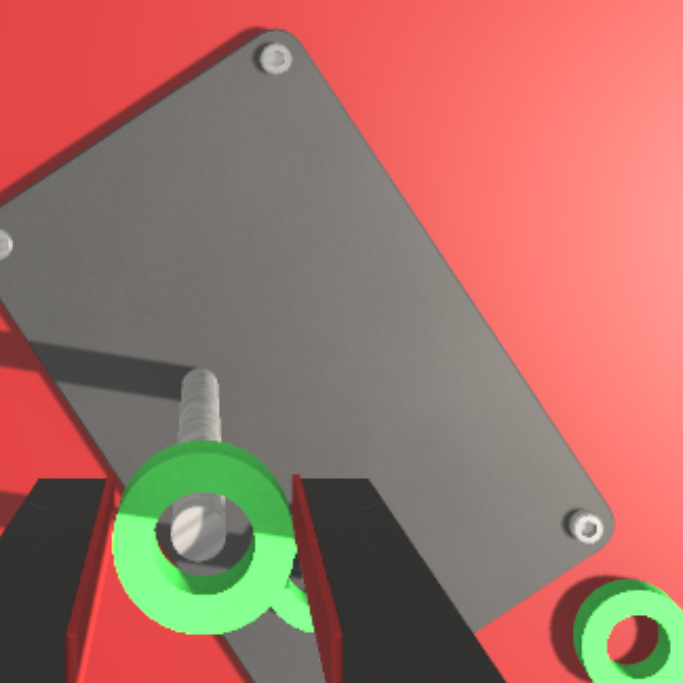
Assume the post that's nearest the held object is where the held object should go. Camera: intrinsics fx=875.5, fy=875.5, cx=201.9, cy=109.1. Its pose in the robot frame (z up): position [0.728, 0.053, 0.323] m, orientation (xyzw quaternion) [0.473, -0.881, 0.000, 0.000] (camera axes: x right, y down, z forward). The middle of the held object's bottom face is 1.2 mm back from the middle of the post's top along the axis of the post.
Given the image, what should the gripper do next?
It's lined up and straight, so push it straight on.

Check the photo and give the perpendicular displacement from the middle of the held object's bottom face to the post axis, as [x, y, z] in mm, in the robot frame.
[-0.9, 1.3, 0.0]

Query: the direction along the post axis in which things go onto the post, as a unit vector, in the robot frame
[0.00, 0.00, -1.00]

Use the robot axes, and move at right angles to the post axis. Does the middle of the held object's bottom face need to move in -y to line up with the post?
No
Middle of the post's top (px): (198, 534)
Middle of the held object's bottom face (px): (203, 526)
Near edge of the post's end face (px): (198, 506)
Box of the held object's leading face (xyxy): [116, 439, 290, 613]
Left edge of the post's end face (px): (171, 534)
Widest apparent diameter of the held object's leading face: 175 px
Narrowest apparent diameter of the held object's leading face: 173 px
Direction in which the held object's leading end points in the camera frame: [0.01, 0.00, 1.00]
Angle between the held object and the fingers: 0°
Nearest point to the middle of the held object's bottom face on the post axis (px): (198, 539)
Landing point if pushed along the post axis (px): (203, 521)
